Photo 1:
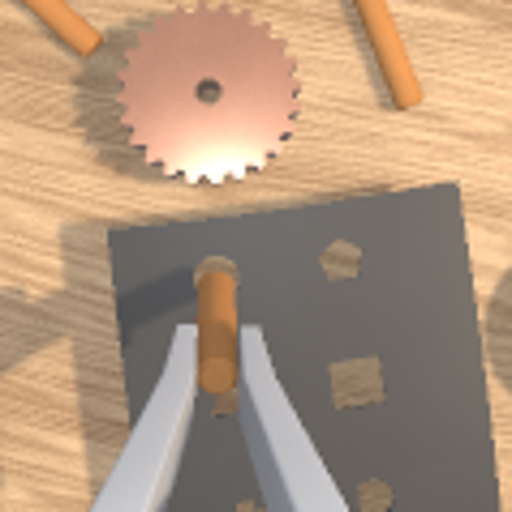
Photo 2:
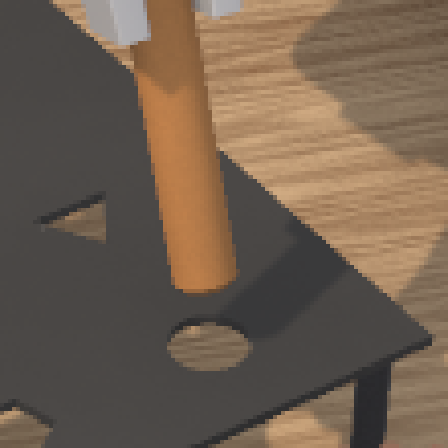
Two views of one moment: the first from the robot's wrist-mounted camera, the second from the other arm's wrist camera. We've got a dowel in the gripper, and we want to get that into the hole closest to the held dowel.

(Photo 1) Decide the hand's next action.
Swing the dowel's rear end 20.1 deg up in the image, pivoting on its tip. Move the dowel 1.2 mm up in the image. Then guide it straight in.

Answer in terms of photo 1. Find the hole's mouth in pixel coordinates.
(216, 278)

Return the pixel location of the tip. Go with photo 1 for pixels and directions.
(215, 285)

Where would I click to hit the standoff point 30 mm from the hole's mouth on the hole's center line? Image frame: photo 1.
(215, 286)

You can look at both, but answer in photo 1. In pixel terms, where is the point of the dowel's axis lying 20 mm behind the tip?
(216, 319)

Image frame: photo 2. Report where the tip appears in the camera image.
(206, 285)

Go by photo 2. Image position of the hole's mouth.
(209, 342)

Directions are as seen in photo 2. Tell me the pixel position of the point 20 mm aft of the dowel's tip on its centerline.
(183, 149)

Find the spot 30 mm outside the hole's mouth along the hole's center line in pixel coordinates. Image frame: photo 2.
(213, 170)

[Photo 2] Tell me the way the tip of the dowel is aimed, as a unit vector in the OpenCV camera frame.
[0.20, 0.87, 0.44]

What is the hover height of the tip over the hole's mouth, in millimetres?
9.4

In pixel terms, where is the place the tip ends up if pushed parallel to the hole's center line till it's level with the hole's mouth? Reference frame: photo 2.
(205, 337)

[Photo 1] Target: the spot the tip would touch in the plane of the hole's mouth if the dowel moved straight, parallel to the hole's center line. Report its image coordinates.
(216, 282)
